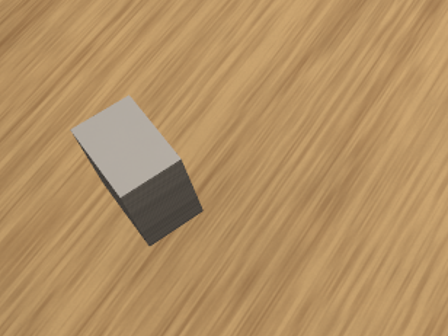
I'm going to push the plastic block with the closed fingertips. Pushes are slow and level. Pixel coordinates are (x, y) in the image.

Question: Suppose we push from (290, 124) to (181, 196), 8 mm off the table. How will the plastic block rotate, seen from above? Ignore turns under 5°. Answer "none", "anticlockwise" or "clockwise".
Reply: clockwise
